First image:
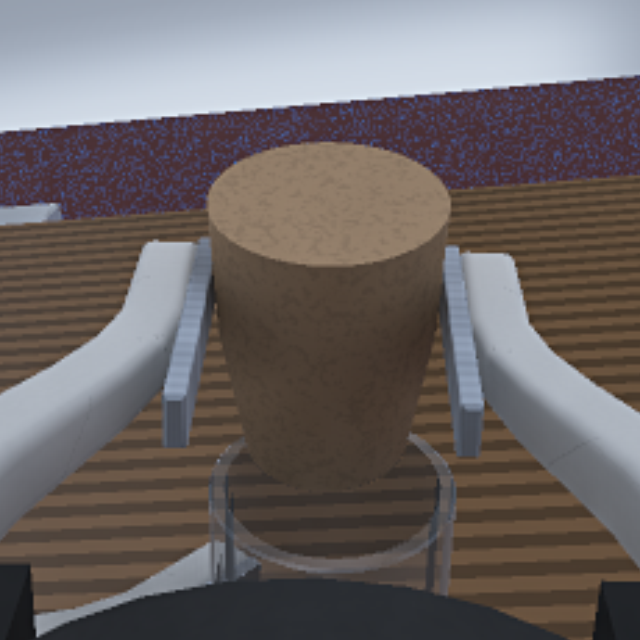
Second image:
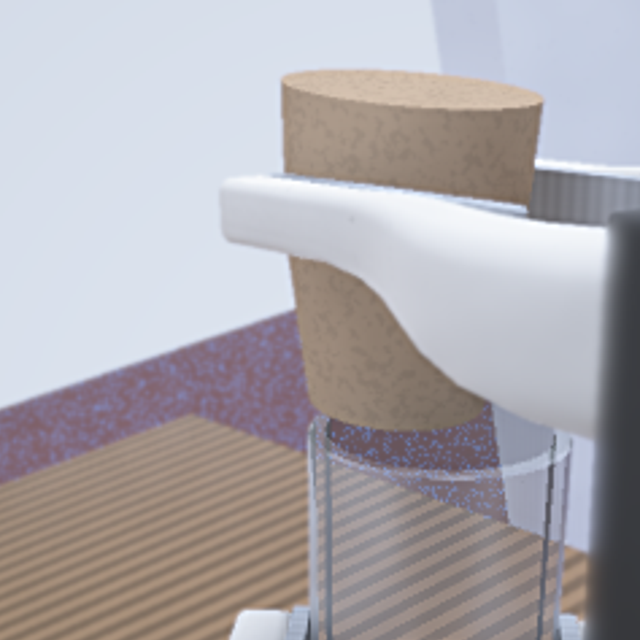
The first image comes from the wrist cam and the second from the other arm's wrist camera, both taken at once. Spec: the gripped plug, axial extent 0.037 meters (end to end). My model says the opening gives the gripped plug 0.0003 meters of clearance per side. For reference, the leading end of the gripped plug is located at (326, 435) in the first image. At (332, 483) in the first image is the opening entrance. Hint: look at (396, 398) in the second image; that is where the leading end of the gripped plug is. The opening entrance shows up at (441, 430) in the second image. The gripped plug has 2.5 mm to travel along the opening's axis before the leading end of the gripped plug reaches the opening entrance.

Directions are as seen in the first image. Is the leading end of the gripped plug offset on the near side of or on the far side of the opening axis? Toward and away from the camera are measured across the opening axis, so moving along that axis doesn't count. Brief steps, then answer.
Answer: The first image: leading end at (326, 435), opening at (332, 483)
The second image: leading end at (396, 398), opening at (441, 430)
Let g be the gap along the axis, d the offset away from the first image's camera, and s the offset to the right in the first image
s ≈ -1.0 mm
In the first image it looks 6.3 mm out along the axis: 0.78 g + 0.63 d = 6.3
In the second image it looks -5.6 mm across the axis (right is positive): -0.71 d + 0.7 s = -5.6
Solving: g = 2.5 mm, d = 6.9 mm
=> Far side

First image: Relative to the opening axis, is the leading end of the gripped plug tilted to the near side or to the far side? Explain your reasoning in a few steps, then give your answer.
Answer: Leading end at (326, 435)
30 mm back along its center line: (328, 245)
If it were straight, that would be at (332, 237)
The difference has a component of 7.1 px to the near side
At about 3.93 px/mm, that's 7.1 / 3.93 = 1.8 mm
Its rear end leans asin(1.8 / 30) = 3° that way, so its leading end points to the far side
=> Far side

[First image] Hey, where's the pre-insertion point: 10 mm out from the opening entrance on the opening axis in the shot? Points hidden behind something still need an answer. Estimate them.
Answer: (334, 420)

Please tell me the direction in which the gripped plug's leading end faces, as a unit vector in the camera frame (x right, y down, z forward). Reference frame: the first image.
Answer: [-0.02, 0.86, 0.50]

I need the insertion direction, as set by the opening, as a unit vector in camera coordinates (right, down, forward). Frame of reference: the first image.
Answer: [-0.04, 0.89, 0.45]

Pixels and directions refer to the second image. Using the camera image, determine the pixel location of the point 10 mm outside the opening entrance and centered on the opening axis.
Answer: (444, 349)

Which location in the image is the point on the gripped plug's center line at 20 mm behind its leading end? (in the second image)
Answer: (405, 236)

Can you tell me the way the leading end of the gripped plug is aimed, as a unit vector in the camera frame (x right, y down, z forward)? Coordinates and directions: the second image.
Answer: [-0.08, 0.89, 0.45]

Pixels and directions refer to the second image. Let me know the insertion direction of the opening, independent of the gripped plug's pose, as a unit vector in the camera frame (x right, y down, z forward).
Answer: [-0.04, 0.91, 0.40]

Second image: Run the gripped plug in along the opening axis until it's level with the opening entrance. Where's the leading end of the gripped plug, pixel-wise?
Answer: (396, 417)

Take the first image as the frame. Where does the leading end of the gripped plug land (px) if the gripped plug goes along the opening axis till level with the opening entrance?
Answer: (326, 450)

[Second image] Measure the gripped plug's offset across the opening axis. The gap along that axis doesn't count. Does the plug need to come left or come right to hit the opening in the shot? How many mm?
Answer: Right, 5.6 mm
